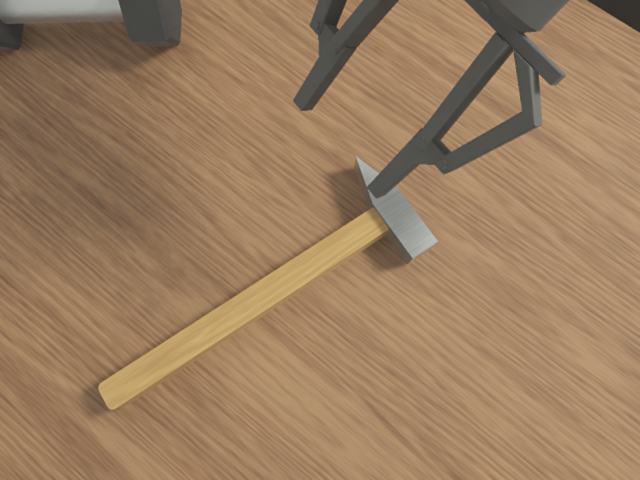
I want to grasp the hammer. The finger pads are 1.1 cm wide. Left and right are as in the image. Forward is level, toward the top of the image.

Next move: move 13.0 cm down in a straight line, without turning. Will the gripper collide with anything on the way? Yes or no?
Yes
